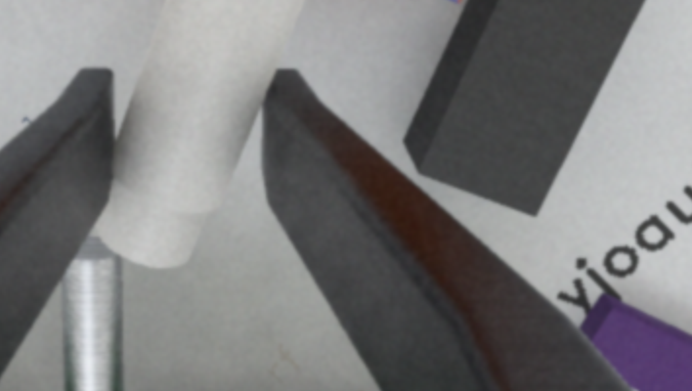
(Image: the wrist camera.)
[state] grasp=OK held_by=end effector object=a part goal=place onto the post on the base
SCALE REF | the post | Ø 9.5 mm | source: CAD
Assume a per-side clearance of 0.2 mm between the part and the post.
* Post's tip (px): [91, 248]
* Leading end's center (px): [142, 239]
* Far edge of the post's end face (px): [91, 236]
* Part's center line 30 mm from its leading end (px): [209, 65]
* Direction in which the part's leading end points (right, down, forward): [-0.32, 0.86, 0.40]
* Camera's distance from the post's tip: 20.2 cm
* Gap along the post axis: 0.0026 m
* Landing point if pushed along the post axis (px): [142, 256]
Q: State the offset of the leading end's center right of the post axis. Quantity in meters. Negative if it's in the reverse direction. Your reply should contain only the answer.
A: 0.0079
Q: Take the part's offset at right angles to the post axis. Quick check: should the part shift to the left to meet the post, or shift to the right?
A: It should shift to the left.
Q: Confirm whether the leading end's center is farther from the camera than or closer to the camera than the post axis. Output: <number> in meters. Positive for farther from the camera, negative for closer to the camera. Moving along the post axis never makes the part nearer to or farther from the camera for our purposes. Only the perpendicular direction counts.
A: -0.0031
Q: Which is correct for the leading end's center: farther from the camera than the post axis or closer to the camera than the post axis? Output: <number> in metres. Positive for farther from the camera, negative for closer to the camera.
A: -0.0031
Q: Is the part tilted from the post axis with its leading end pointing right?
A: No
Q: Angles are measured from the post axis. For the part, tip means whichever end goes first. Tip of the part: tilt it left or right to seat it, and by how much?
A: Right by 19°
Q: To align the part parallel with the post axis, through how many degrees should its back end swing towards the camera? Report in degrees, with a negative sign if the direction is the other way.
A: -8
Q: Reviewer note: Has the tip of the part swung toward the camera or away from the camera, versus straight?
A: The tip has swung 8° away from the camera.
